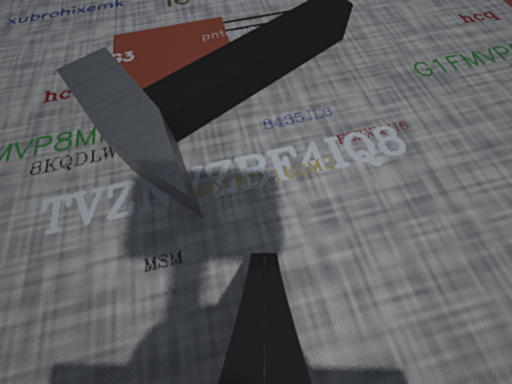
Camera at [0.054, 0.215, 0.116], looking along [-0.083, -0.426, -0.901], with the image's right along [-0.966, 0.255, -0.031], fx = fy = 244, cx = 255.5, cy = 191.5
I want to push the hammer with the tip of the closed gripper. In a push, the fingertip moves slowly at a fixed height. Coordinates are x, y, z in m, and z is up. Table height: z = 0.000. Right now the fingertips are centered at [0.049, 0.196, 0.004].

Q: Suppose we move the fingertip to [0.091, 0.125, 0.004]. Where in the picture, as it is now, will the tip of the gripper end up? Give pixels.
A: [157, 153]

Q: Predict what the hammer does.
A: It slides, and turns clockwise by about 25° (seen from above).

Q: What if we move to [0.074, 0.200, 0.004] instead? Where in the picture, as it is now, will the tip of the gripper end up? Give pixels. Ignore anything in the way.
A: [210, 284]
